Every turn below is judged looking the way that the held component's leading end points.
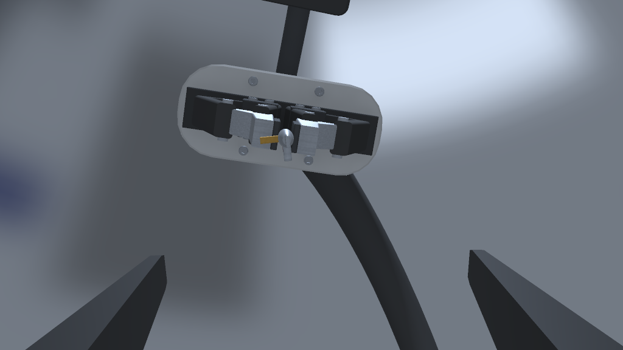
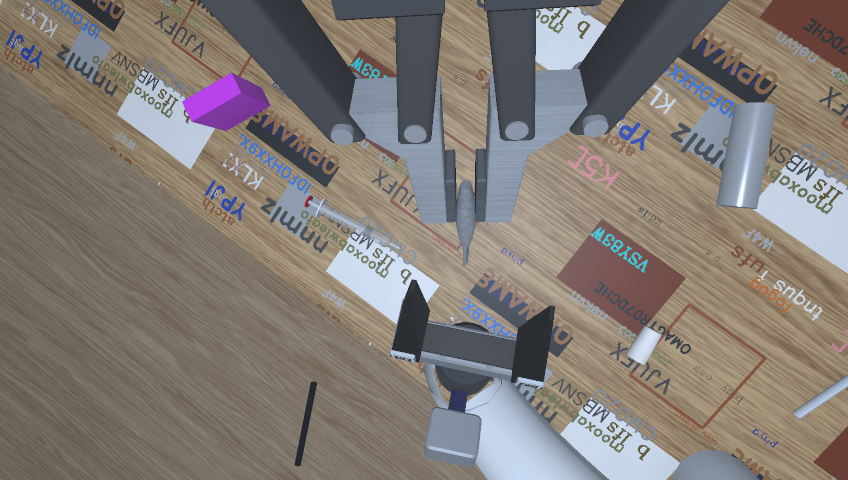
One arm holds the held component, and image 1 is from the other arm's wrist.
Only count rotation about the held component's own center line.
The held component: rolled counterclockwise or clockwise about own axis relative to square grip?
clockwise
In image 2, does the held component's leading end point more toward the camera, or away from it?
away
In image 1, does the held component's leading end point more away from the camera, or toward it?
toward
